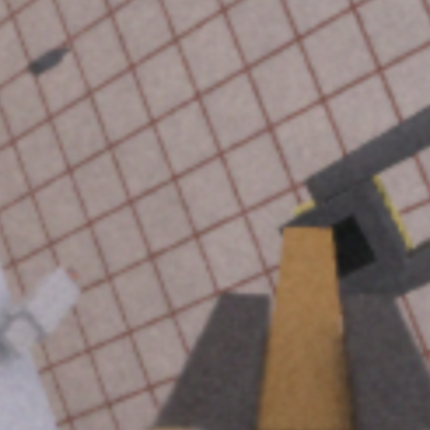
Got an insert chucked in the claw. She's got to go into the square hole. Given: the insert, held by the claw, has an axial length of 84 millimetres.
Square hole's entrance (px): (342, 248)
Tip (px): (307, 251)
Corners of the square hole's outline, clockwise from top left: (307, 237), (353, 213), (377, 260), (331, 283)
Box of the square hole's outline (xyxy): [307, 213, 377, 283]
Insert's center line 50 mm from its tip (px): (306, 346)
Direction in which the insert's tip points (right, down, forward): [0.03, -0.19, 0.98]
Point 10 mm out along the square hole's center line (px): (338, 255)

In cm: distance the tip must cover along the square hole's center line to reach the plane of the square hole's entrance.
Can't tell exactly from nearly end-on: roughly 0.20 to 2.00 cm. A look from the side would help.
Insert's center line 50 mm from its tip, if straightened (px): (266, 294)
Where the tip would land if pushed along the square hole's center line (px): (310, 247)

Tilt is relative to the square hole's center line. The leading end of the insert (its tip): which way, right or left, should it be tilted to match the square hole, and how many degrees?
Right, 6°

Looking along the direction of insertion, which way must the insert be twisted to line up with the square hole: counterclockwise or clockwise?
counterclockwise

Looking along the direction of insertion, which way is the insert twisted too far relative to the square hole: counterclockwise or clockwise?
clockwise

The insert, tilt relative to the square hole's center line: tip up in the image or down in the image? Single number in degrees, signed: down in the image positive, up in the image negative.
-7

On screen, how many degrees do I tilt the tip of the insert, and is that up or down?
7°, down

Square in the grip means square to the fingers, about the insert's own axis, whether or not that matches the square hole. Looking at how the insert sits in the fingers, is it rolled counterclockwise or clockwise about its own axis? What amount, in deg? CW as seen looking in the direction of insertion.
0°
